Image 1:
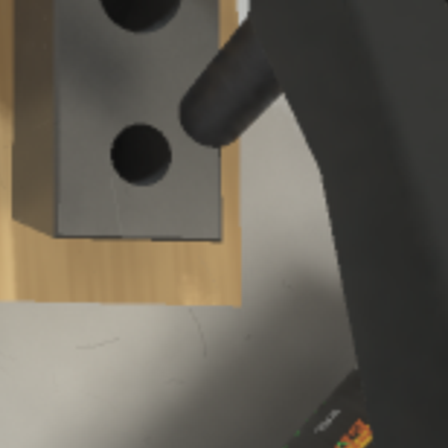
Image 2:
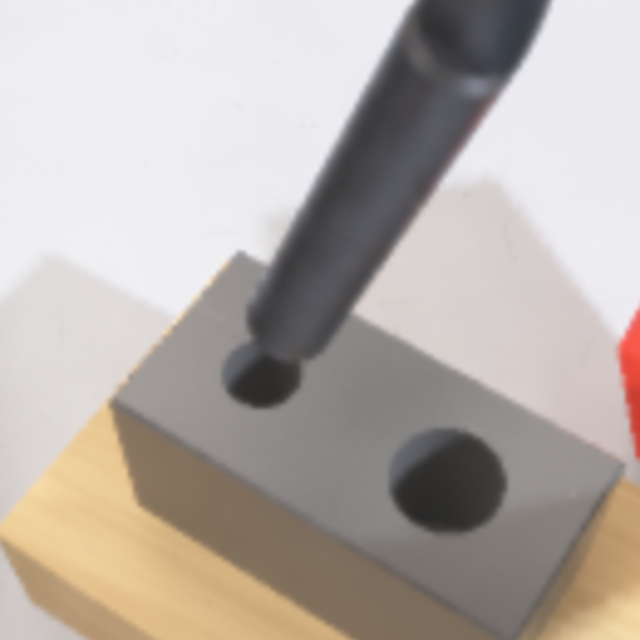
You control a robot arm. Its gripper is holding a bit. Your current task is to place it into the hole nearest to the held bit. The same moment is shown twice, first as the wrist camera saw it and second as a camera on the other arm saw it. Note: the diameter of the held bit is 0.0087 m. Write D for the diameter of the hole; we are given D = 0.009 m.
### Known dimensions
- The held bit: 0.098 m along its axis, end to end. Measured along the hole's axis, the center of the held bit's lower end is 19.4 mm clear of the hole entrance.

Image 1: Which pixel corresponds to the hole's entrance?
(141, 154)
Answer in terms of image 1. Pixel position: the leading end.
(209, 117)
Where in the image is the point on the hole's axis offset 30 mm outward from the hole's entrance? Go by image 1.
(214, 169)
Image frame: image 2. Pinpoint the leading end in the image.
(287, 325)
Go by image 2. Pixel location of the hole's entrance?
(262, 373)
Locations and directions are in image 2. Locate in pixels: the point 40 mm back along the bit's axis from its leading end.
(443, 71)
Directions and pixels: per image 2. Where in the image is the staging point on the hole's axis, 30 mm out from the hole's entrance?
(248, 205)
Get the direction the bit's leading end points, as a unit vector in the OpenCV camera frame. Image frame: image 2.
[-0.31, 0.40, 0.86]
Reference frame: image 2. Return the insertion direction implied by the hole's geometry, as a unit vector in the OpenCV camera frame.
[-0.01, 0.50, 0.87]
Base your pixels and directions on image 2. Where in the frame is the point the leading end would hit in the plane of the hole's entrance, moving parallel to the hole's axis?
(291, 422)
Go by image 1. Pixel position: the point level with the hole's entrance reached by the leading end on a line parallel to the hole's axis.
(163, 112)
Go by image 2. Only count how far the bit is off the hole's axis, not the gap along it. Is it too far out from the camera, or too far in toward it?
Too far in toward the camera, 6 mm.
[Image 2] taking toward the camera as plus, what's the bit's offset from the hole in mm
+6 mm
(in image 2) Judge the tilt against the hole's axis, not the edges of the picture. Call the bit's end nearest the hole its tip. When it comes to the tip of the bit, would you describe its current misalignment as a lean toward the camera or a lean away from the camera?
Away
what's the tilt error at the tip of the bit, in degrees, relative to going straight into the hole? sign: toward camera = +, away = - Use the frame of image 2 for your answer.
-6°
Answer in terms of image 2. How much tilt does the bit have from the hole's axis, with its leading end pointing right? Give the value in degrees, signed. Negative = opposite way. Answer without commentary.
-17
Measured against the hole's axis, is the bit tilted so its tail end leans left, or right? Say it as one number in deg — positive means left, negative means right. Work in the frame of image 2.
-17
